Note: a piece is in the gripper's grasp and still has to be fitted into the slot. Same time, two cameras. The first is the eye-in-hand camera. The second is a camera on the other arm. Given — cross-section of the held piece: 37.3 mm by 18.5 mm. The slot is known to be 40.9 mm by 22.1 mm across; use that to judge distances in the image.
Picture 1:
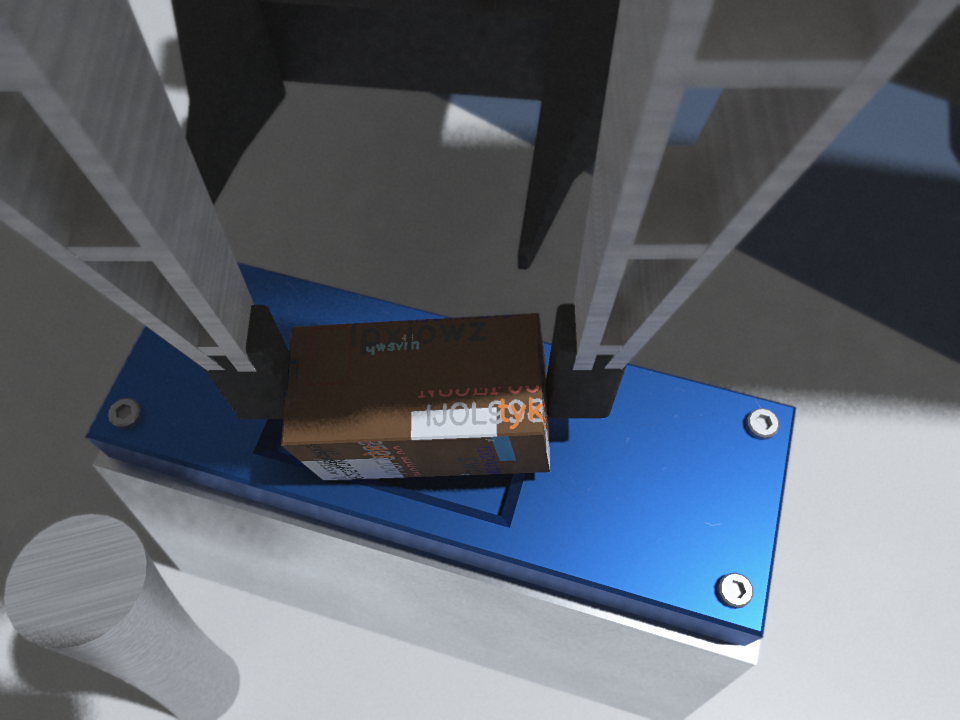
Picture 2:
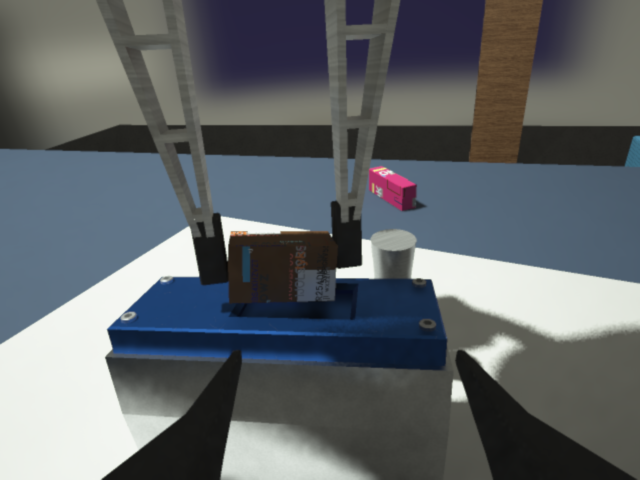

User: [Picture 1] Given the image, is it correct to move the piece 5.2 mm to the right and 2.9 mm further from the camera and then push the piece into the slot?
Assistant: No. That move goes the wrong way. Swing the piece's tail end 7° to the right and 3° further from the camera, pivoting on its leading end. Roll it 17° clockwise, as seen from its tail end. Move the piece 5.2 mm to the left and 2.9 mm further from the camera. Then push it straight in.
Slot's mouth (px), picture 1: (404, 419)
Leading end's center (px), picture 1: (436, 422)
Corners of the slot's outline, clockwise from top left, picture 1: (316, 334), (536, 393), (501, 512), (268, 445)
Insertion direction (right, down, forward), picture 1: [0.01, 0.44, 0.90]
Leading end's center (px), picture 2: (280, 291)
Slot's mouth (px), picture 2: (297, 299)
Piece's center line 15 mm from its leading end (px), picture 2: (281, 254)
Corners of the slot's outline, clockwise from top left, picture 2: (252, 284), (353, 285), (349, 316), (235, 313)
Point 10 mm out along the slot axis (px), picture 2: (295, 275)
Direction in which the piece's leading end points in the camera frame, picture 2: [-0.05, 0.96, 0.29]
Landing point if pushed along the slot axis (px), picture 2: (281, 298)
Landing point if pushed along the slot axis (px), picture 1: (437, 428)

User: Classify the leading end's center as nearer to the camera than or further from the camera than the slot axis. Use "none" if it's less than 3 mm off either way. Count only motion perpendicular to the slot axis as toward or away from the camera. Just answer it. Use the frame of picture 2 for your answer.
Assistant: none
